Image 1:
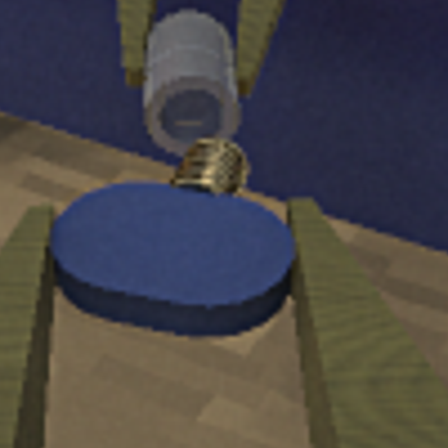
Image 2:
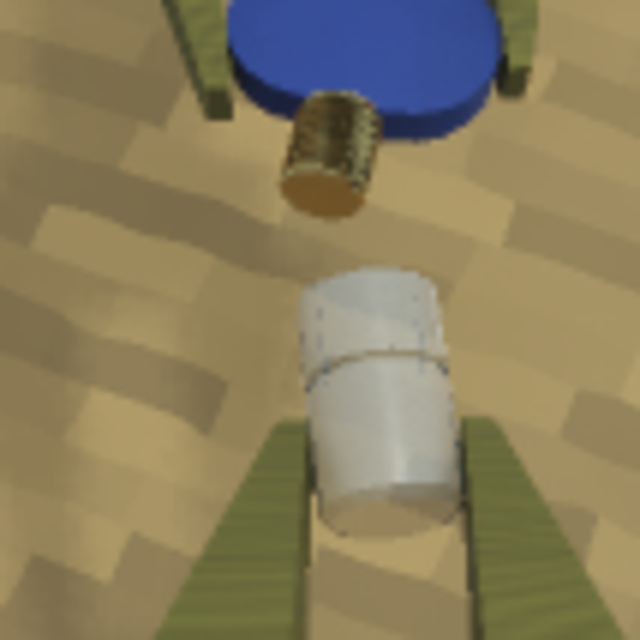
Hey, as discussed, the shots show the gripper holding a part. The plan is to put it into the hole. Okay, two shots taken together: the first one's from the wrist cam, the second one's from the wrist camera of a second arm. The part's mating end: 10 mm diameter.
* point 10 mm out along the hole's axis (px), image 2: [355, 221]
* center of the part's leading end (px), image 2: [320, 195]
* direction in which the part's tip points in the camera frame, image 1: [0.27, -0.57, 0.77]
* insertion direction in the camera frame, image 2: [0.13, 0.91, -0.39]

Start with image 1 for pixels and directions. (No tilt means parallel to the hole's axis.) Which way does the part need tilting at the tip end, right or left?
Left
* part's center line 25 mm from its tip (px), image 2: [367, 24]

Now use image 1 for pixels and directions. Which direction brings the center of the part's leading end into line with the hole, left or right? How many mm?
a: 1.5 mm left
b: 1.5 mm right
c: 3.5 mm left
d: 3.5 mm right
c

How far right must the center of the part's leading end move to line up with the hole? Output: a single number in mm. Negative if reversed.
-3.5
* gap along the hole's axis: 13.4 mm
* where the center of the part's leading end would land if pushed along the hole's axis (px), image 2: [333, 305]
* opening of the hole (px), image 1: [192, 117]
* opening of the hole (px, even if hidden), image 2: [365, 303]
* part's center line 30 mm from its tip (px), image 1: [152, 295]
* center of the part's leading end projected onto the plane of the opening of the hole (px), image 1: [214, 115]
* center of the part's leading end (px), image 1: [217, 163]
